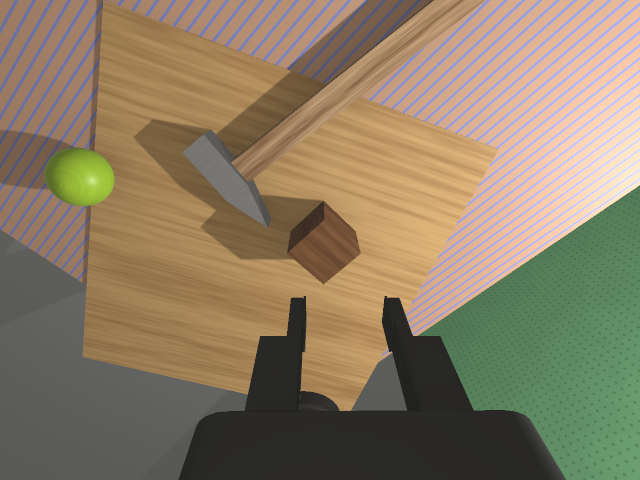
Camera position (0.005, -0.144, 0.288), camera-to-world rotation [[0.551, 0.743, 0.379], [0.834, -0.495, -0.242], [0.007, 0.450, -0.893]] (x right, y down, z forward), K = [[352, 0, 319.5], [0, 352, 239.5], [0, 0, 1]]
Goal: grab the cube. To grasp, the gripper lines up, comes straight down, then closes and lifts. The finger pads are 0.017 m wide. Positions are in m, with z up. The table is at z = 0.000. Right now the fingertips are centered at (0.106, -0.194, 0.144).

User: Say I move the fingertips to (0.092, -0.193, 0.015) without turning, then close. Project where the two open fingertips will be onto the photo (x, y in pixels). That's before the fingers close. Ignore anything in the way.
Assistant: (302, 199) and (350, 199)

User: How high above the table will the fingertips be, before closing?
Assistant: 0.015 m

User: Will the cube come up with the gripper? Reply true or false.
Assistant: false

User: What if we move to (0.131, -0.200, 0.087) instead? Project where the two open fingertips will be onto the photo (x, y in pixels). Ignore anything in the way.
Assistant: (323, 285) and (380, 285)

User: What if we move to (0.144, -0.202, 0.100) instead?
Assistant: (331, 310) and (389, 310)

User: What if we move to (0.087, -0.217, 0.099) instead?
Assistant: (261, 260) and (324, 260)

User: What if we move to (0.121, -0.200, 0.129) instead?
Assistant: (313, 315) and (382, 315)
